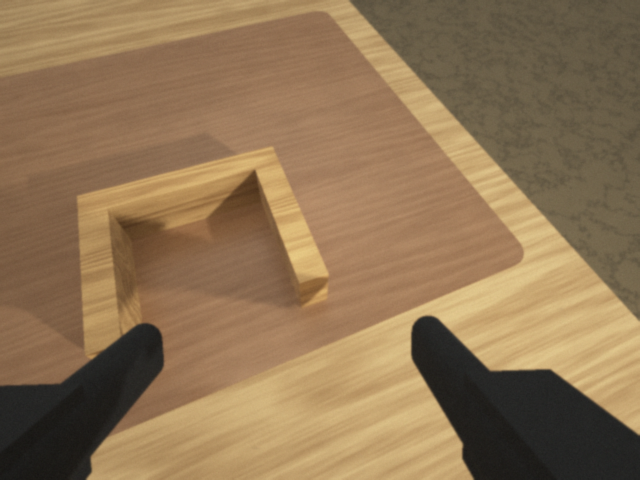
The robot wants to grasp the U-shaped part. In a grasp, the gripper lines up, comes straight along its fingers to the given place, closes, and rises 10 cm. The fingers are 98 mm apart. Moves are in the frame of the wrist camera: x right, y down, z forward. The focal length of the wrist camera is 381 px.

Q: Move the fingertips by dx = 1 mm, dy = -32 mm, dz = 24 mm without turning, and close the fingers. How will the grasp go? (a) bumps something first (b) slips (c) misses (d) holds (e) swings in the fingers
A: c

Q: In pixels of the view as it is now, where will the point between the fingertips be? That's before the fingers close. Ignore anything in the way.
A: (295, 262)
